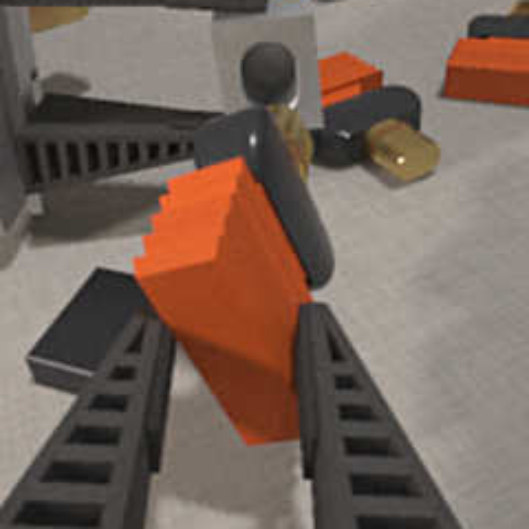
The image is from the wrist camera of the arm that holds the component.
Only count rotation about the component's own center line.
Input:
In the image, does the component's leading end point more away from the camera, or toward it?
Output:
Away

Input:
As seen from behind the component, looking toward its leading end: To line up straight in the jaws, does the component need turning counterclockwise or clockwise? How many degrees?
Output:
Clockwise, 26°

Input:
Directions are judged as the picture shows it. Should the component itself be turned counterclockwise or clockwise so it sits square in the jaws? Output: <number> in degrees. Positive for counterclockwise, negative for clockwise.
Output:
-26
